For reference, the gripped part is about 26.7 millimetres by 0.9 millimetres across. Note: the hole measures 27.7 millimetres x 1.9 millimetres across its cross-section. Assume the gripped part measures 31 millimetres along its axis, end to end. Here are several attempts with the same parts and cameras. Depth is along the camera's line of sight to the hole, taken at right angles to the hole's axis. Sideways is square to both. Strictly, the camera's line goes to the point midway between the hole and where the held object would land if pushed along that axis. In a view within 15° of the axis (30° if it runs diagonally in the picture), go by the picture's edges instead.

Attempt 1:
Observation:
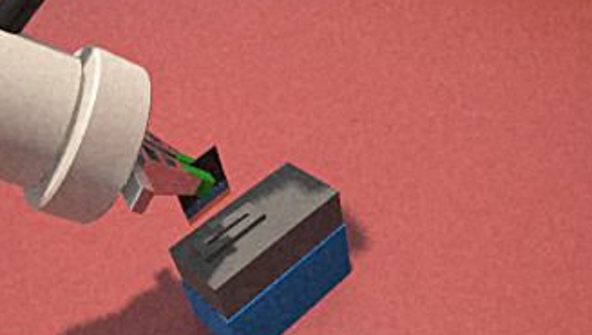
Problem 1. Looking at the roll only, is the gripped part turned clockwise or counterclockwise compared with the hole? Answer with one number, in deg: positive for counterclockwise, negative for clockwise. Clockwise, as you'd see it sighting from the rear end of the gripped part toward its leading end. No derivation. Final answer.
1
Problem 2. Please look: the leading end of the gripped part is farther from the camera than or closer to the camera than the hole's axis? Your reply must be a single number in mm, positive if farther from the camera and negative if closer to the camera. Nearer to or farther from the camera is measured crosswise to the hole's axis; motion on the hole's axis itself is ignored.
-2.2
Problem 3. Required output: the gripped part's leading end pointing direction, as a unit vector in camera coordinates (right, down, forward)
[0.10, 0.66, 0.75]

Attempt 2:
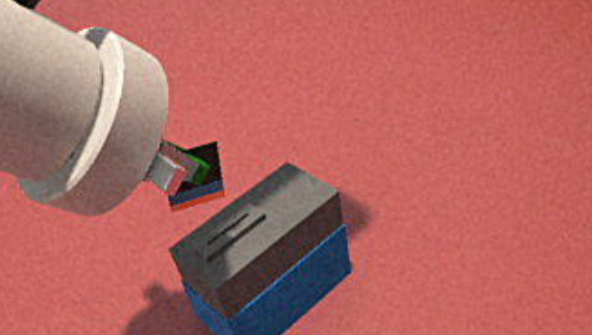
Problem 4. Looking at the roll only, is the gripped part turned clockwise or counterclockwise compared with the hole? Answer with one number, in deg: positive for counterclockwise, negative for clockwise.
-20
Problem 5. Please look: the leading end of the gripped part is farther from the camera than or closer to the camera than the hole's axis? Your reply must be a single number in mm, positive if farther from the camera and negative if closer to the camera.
-4.0
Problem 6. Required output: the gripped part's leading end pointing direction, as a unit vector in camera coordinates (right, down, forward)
[0.00, 0.75, 0.66]

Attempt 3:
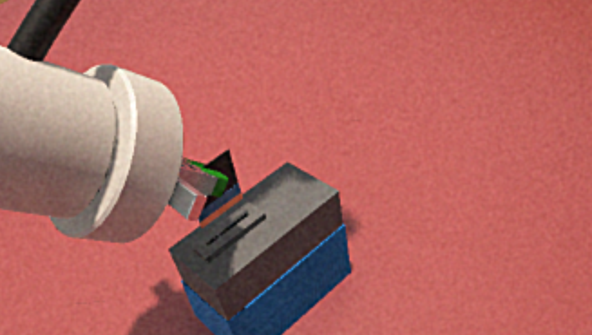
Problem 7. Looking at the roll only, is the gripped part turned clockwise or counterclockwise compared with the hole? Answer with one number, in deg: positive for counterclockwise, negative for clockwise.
0
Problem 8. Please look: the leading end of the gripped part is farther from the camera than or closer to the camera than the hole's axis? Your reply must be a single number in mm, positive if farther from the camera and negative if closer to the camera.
0.0
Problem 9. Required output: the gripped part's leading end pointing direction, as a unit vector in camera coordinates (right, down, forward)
[0.10, 0.71, 0.70]
